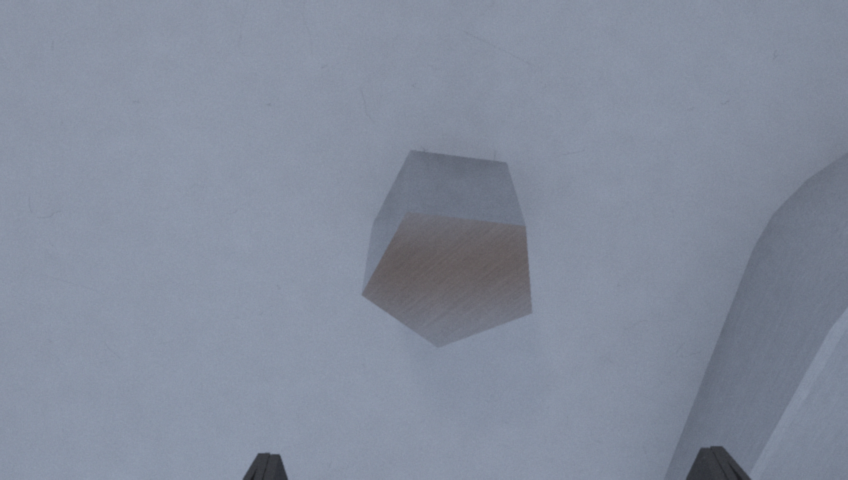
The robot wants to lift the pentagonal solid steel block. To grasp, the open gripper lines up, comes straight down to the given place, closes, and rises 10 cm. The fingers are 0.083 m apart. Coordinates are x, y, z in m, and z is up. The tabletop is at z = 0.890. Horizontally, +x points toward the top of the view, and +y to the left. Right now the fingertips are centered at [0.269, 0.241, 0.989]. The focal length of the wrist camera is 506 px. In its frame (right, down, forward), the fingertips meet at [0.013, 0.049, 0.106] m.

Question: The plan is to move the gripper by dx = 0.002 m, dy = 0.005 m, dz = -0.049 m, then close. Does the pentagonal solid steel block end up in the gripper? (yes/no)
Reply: no
